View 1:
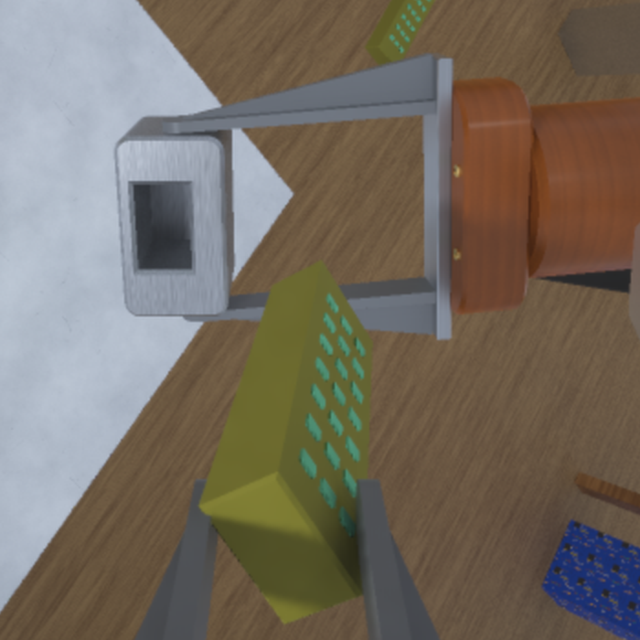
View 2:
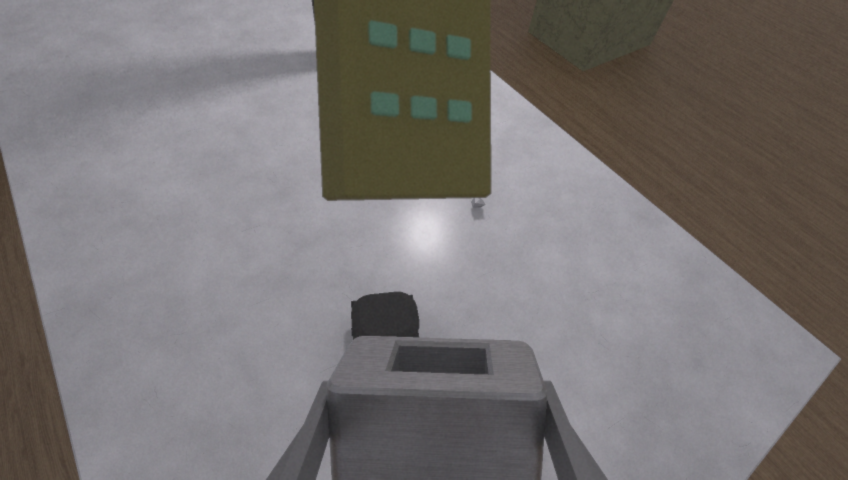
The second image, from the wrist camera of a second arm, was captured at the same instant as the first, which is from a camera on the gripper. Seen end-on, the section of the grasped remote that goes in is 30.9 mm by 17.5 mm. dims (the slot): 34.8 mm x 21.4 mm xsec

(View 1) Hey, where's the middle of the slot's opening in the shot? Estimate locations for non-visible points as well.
[162, 228]
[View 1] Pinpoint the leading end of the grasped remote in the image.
[323, 312]
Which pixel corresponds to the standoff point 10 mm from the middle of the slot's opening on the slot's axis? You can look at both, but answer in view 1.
[158, 237]
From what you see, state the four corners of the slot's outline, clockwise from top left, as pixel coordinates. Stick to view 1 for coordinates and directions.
[132, 185], [188, 185], [191, 270], [137, 270]
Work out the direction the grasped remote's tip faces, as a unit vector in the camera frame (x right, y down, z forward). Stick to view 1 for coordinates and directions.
[0.12, -0.33, 0.94]
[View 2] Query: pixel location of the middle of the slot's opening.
[440, 356]
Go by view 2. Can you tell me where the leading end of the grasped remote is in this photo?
[406, 199]
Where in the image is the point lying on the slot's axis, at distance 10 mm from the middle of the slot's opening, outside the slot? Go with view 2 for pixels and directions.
[441, 331]
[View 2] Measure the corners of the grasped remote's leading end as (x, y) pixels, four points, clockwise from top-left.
[327, 200], [348, 200], [485, 197], [448, 198]
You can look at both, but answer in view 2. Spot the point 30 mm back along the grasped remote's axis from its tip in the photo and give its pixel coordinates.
[402, 51]
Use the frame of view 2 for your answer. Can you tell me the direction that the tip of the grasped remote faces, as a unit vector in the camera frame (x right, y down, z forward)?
[0.02, 1.00, 0.09]
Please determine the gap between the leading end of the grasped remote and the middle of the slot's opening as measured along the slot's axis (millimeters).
66.4 mm
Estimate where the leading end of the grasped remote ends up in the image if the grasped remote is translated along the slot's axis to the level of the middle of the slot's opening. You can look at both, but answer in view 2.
[409, 472]
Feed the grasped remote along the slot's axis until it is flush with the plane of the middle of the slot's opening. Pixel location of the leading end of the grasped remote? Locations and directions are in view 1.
[315, 240]
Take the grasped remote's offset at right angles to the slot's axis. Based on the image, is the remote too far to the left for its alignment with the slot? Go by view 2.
Yes
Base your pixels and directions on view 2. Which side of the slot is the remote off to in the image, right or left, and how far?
Left, 9.3 mm
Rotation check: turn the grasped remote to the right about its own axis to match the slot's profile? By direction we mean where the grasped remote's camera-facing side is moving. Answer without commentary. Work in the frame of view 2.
No
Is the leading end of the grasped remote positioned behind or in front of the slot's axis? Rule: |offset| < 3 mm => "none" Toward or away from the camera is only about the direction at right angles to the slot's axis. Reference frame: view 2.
In front
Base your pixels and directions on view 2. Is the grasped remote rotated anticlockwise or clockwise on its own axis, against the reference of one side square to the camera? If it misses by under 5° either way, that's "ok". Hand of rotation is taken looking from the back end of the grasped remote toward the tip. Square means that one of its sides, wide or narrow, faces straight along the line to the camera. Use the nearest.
Anticlockwise
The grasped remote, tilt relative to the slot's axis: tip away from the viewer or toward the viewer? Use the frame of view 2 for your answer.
Toward
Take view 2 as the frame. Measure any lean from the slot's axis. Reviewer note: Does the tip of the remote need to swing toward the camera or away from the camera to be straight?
The tip needs to swing 7° away from the camera.
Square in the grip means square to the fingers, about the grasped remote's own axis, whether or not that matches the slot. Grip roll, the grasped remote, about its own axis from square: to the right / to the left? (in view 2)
Right
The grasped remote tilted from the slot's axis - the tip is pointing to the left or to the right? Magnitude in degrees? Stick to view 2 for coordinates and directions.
Right, 1°
